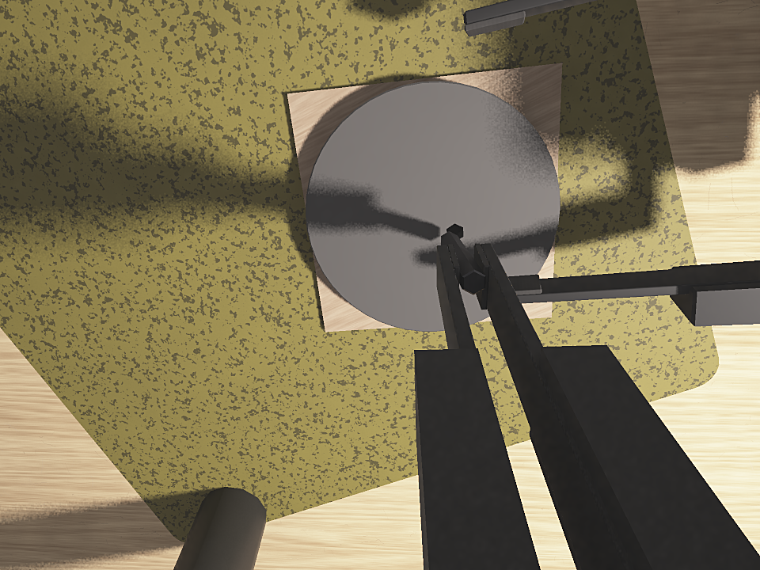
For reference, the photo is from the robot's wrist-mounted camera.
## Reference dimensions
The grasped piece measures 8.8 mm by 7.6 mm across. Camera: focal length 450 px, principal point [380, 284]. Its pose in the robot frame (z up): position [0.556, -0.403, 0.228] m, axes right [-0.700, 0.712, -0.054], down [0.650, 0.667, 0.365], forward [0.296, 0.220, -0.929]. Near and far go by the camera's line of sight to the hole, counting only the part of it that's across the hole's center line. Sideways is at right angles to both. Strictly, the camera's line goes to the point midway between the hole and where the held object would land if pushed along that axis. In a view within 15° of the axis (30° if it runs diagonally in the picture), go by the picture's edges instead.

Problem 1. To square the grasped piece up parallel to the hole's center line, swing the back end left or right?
left
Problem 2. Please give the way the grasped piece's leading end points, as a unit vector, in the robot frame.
[0.07, 0.03, -1.00]
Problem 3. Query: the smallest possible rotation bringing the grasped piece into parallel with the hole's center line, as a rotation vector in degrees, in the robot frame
[-1, 4, 0]
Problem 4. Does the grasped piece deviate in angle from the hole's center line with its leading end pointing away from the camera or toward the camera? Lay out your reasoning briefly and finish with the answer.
If it were straight, the grasped piece would be seen about 17° from end-on
It's seen about 14° from end-on
Its back end leans 17 - 14 = 3° toward the camera, so its leading end points away from the camera
Final answer: away
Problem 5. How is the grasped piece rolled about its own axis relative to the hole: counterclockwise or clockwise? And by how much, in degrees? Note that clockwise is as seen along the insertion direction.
3° clockwise
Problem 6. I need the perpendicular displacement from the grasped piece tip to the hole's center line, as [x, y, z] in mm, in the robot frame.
[-3.5, 1.6, 0.0]
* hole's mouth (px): [455, 232]
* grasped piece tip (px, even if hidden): [448, 240]
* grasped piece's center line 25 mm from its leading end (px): [456, 252]
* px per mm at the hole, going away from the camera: 2.0
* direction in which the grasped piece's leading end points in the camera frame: [0.02, -0.30, 0.95]
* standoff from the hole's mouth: 8.6 mm
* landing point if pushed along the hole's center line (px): [447, 235]
